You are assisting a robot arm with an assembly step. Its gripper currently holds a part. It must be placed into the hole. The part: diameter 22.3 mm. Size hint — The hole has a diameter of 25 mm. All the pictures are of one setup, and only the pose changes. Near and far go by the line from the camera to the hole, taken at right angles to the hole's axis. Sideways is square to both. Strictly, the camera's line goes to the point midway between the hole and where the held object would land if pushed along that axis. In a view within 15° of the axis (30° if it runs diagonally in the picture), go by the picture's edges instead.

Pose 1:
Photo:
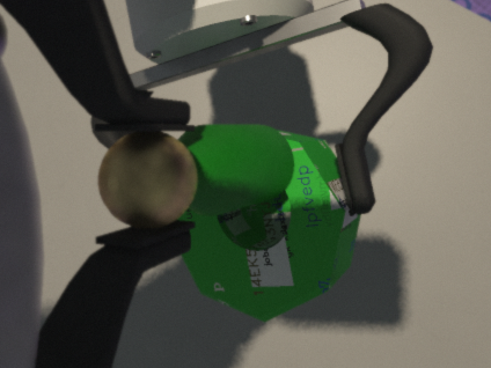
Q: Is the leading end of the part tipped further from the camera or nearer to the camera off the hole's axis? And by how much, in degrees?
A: 3 deg nearer
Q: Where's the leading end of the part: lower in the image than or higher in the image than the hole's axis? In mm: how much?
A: 12.9 mm higher
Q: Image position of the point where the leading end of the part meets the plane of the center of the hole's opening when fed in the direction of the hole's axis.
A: (260, 161)
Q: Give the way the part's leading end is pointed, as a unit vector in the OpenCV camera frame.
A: [0.55, -0.01, 0.84]

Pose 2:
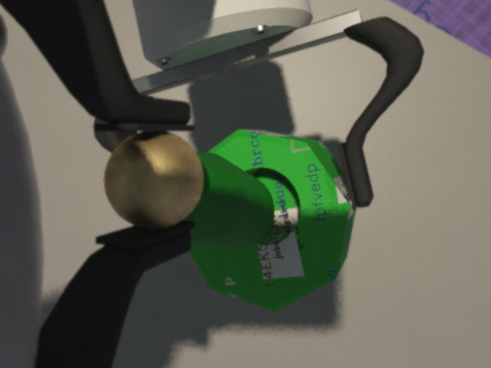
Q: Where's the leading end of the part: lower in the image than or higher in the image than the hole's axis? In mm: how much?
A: 1.5 mm higher
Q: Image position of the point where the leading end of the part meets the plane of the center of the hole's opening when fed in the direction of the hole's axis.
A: (252, 205)
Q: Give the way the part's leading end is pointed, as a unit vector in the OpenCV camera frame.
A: [0.40, 0.29, 0.87]

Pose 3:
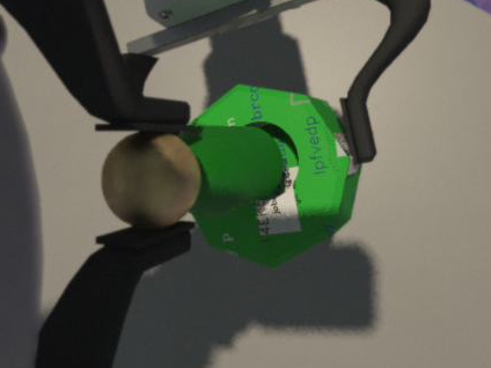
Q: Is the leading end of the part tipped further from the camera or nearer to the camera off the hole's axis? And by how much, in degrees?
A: 0 deg
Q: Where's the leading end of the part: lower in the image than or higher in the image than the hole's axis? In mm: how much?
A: 0.2 mm lower
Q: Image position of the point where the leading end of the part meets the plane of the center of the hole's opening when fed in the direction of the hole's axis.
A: (258, 161)
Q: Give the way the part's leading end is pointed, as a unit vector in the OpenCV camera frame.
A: [0.47, 0.00, 0.88]

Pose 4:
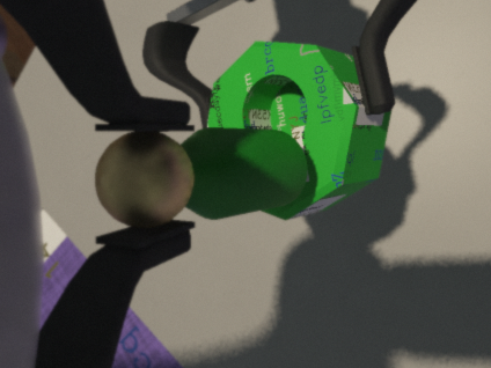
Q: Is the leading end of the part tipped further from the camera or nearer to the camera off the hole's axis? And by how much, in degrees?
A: 3 deg further
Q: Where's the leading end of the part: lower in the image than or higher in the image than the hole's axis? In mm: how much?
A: 16.6 mm lower
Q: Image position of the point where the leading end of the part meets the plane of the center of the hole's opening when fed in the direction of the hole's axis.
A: (294, 165)
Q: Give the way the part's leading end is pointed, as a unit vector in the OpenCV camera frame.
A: [0.64, 0.02, 0.77]
